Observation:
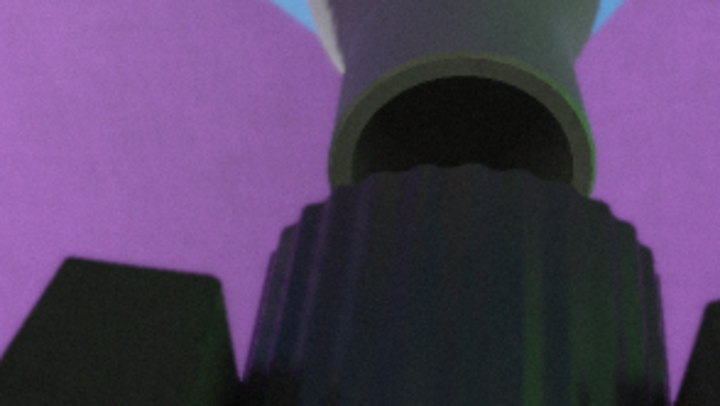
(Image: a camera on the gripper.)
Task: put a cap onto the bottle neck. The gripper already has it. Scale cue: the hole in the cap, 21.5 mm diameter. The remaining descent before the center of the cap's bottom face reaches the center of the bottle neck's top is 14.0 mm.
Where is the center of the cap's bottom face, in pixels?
(462, 298)

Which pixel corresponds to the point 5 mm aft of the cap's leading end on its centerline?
(458, 359)

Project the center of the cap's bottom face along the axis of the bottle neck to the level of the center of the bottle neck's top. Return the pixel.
(459, 191)

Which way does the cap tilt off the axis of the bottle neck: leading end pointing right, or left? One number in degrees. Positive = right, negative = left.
4

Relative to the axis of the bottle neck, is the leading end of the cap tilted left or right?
right

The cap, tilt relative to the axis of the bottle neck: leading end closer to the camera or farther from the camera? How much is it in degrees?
closer, 16 degrees

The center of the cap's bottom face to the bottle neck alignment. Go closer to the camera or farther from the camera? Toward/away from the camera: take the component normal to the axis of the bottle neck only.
closer

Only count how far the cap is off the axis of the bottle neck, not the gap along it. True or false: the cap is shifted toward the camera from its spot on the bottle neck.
False

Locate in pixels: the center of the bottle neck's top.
(462, 175)

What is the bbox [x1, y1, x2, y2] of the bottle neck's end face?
[332, 57, 591, 279]

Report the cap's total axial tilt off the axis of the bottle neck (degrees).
16 degrees
